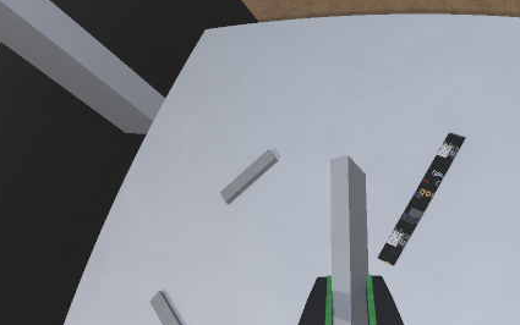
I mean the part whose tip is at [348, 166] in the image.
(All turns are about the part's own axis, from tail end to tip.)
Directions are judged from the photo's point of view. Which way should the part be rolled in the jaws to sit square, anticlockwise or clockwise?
Clockwise
